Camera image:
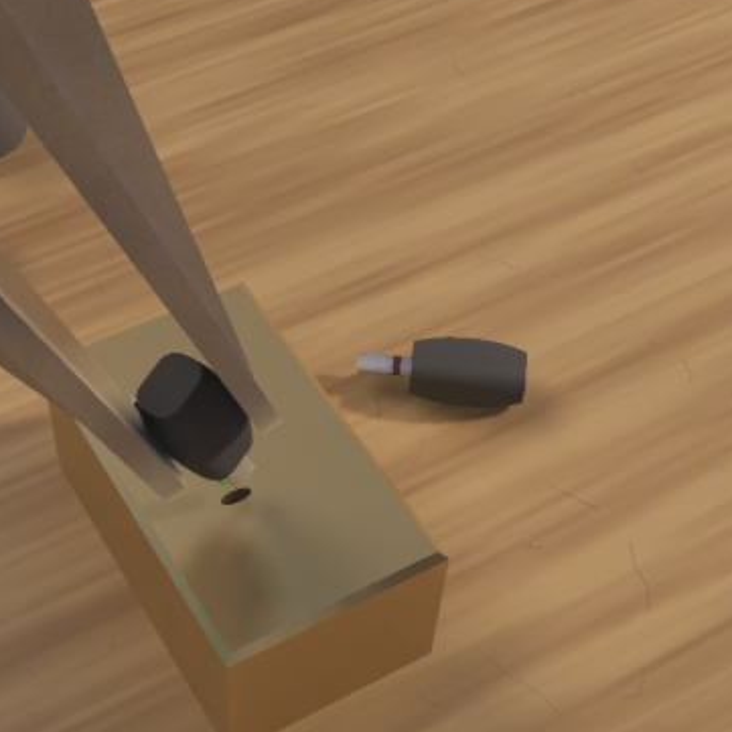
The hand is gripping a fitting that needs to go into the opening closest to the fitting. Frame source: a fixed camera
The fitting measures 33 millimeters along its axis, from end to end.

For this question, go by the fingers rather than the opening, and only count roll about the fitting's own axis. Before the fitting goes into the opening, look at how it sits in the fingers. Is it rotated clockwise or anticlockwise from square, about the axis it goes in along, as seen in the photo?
It's rotated anticlockwise from square.
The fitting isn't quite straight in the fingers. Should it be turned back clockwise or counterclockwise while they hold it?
It should be turned back clockwise, 21 degrees.
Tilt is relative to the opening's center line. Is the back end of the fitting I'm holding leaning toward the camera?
Yes.
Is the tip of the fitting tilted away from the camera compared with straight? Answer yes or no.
yes
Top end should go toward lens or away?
away
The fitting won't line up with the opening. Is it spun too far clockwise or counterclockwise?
It's spun 21° too far counterclockwise.
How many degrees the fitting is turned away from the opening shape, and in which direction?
21° counterclockwise
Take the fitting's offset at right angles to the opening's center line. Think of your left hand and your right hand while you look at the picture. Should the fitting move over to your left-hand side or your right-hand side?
It should move over to the left-hand side.
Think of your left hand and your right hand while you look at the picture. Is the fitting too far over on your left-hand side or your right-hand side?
It's too far over on the right-hand side.
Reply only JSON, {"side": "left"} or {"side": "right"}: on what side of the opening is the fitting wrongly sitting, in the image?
{"side": "right"}
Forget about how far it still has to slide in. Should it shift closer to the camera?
Yes
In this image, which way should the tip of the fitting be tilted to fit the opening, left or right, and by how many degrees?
Left, 19 degrees
